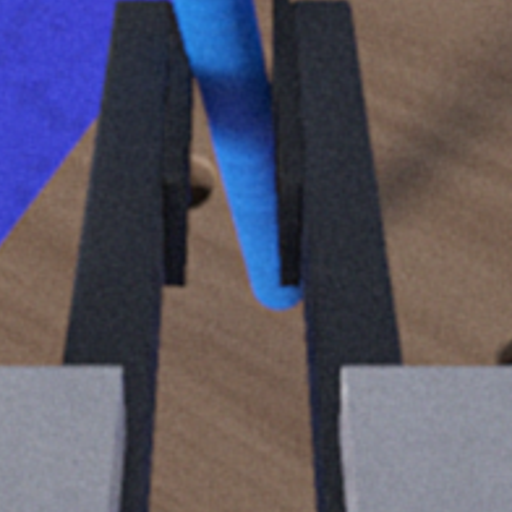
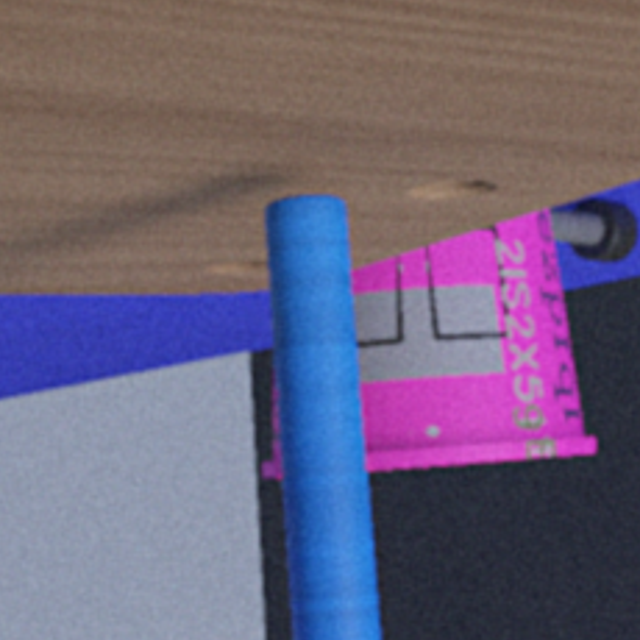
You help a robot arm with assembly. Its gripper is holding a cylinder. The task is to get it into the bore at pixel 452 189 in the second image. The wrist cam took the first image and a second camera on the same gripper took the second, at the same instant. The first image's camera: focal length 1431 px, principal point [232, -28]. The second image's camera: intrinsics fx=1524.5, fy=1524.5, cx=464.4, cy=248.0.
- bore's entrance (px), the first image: [185, 182]
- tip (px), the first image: [280, 284]
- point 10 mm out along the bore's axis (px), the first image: [174, 141]
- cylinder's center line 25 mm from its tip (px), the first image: [257, 185]
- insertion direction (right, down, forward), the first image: [0.10, 0.60, 0.80]
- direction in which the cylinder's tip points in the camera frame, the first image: [0.12, 0.57, 0.82]
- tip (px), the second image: [304, 202]
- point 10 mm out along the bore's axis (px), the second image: [461, 304]
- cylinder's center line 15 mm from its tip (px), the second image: [319, 398]
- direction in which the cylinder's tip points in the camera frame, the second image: [-0.09, -0.98, 0.17]
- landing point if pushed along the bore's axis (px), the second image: [302, 166]
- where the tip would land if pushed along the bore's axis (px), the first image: [282, 294]

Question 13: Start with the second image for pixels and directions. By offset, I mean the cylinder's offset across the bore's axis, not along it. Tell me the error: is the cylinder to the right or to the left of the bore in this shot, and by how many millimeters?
To the left, 12.1 millimeters

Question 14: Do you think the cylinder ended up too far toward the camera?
Yes

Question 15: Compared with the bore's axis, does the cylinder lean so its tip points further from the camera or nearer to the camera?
further

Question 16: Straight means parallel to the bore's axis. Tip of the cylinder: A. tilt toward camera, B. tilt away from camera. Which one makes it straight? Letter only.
A
